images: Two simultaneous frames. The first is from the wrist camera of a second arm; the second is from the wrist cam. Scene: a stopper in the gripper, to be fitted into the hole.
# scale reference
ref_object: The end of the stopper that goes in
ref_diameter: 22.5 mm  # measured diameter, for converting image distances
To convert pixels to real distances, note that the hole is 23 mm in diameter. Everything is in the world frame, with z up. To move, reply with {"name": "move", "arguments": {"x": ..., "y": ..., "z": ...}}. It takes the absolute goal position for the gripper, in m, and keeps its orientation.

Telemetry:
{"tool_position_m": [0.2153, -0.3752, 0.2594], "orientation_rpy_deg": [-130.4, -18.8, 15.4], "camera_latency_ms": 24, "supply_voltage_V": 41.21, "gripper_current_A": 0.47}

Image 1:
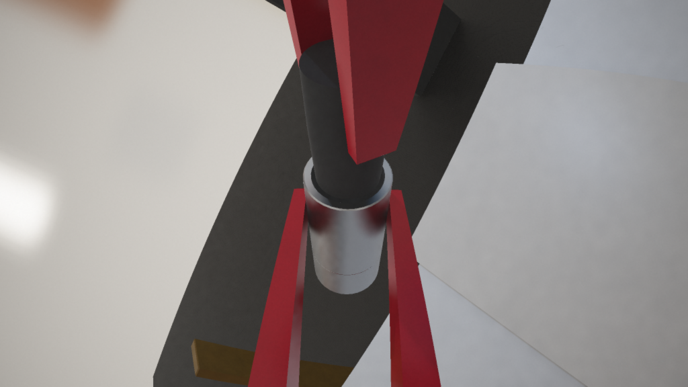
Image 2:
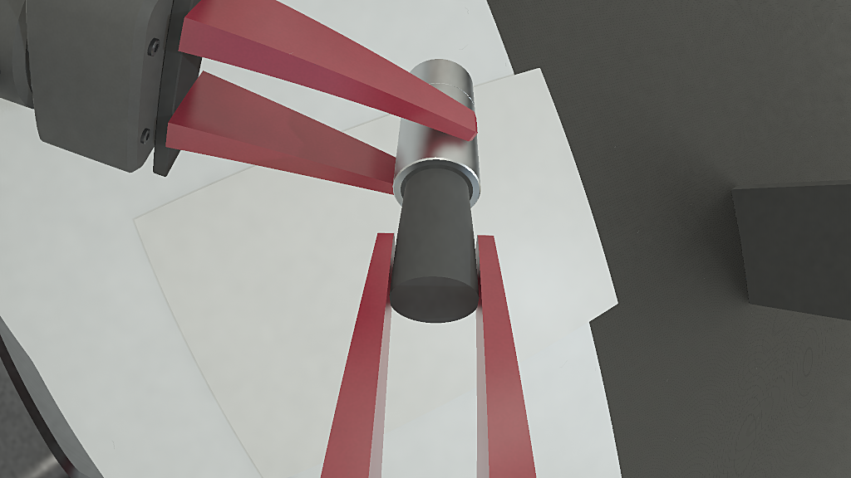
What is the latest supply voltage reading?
41.21 V
